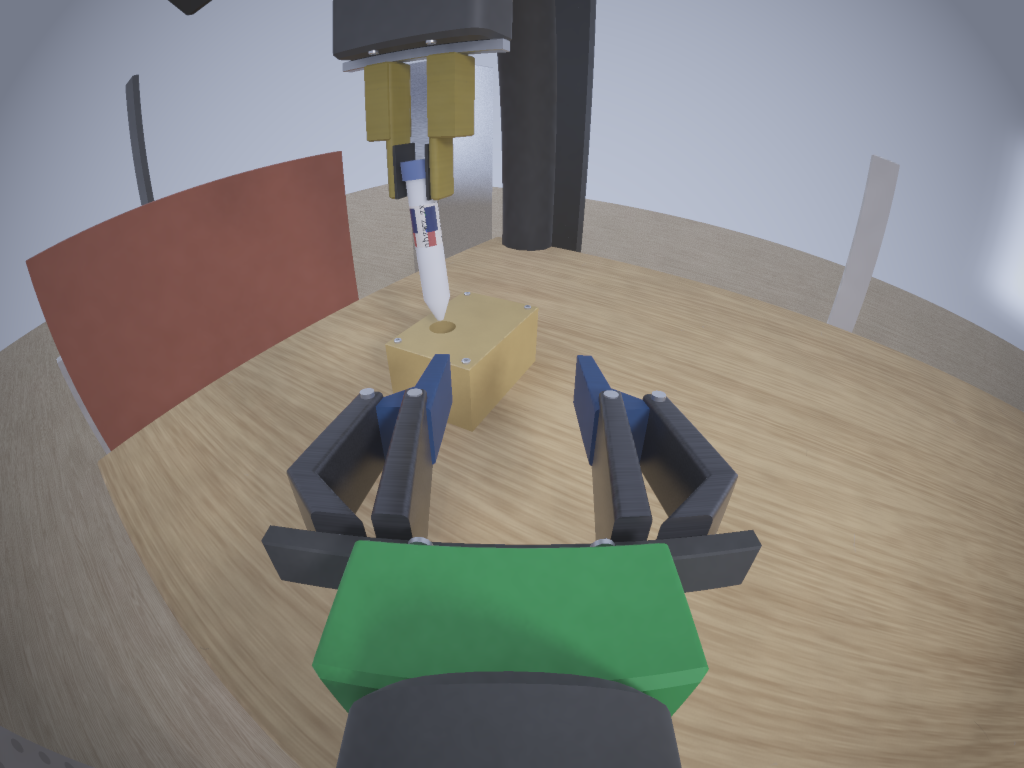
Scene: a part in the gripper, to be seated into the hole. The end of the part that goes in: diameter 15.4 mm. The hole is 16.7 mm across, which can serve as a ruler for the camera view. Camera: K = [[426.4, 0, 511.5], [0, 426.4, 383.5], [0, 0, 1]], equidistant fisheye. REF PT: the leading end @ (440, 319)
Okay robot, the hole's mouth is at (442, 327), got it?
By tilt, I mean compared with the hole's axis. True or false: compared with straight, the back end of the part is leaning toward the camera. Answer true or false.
false
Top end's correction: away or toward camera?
toward
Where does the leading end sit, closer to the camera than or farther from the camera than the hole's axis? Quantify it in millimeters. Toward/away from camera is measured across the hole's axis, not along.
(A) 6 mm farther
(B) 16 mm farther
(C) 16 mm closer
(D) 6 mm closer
D
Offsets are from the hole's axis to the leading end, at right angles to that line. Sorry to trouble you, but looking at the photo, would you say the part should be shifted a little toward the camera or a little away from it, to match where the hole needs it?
away
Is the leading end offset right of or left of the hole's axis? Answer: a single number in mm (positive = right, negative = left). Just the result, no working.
-1
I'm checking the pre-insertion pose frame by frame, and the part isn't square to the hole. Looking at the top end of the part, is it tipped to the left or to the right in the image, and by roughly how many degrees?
To the left, about 4.8°
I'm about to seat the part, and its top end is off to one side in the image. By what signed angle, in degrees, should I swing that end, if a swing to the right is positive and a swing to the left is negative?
4.8°
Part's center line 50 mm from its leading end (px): (428, 237)
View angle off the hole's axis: 62.6°
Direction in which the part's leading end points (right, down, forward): [0.07, 0.84, 0.54]
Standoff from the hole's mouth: 8 mm
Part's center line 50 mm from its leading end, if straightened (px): (435, 238)
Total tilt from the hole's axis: 5.9°
